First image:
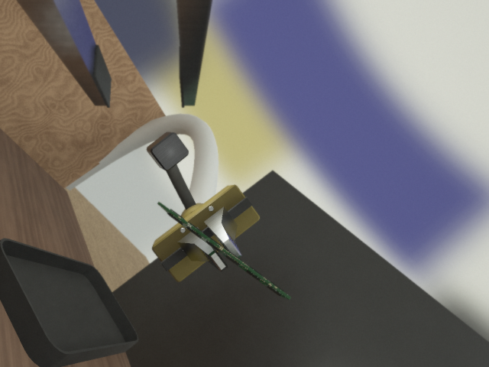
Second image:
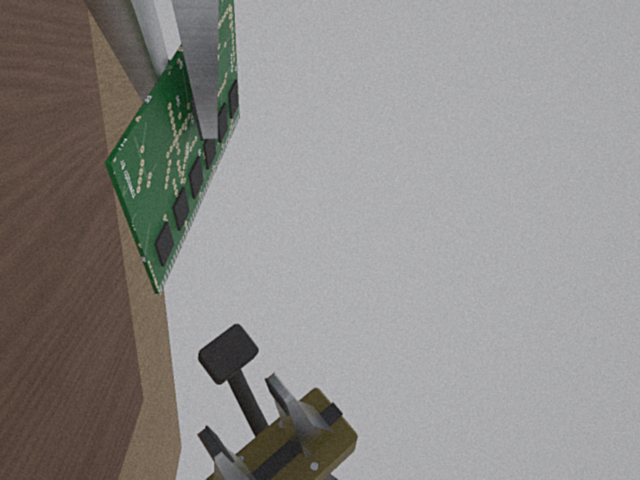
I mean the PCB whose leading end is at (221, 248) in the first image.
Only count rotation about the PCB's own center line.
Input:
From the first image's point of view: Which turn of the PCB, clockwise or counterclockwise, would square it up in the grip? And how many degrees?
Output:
17° clockwise
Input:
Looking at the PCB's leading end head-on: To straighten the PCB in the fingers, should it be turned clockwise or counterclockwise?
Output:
Clockwise
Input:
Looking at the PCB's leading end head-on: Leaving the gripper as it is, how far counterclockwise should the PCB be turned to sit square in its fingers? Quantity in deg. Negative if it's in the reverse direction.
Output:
-17
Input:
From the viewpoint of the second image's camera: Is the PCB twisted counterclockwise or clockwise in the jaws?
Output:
Clockwise
